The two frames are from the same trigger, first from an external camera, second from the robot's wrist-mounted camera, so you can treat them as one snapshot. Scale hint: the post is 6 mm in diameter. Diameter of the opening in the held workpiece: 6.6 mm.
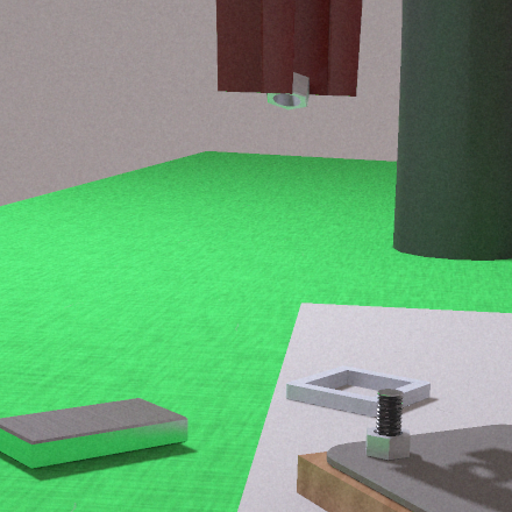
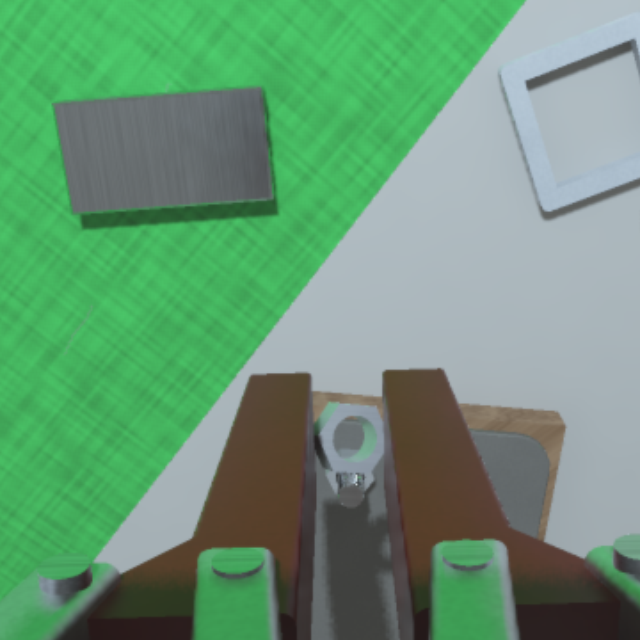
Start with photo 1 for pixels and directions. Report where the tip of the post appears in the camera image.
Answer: (390, 391)
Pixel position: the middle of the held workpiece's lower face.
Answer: (286, 100)
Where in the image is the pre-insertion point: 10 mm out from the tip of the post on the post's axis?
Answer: (393, 348)
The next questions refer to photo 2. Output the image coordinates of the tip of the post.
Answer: (351, 496)
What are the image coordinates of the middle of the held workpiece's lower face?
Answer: (343, 436)
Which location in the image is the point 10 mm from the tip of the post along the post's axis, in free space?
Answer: (351, 518)
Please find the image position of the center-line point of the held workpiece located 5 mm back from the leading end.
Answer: (354, 438)
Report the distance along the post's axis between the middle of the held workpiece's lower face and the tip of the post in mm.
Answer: 62 mm
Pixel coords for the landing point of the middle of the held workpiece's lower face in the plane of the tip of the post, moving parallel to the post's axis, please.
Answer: (340, 309)
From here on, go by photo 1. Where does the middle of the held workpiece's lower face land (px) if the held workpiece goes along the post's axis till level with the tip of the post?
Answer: (277, 354)
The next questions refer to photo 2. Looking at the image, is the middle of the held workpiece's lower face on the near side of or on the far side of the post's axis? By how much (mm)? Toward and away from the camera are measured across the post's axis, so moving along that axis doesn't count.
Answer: near side, 43 mm
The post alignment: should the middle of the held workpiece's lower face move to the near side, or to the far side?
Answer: far side
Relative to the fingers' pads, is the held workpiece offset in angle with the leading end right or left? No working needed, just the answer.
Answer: left
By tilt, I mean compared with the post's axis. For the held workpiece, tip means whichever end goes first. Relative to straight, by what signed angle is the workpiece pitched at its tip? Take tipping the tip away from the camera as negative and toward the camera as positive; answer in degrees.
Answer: -19°
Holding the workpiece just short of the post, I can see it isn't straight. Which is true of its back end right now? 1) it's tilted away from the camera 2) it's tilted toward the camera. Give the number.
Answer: 2
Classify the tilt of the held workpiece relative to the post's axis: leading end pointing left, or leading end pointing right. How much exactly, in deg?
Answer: left, 19°
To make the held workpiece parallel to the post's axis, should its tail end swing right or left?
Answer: left
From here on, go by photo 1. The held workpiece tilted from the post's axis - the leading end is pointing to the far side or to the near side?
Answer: near side
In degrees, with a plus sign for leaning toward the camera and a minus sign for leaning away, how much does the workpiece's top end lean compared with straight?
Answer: -27°
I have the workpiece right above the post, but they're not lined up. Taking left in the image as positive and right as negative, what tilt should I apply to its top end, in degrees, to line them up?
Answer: 4°
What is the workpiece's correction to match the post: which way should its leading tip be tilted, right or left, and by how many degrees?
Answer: Right, 4 degrees
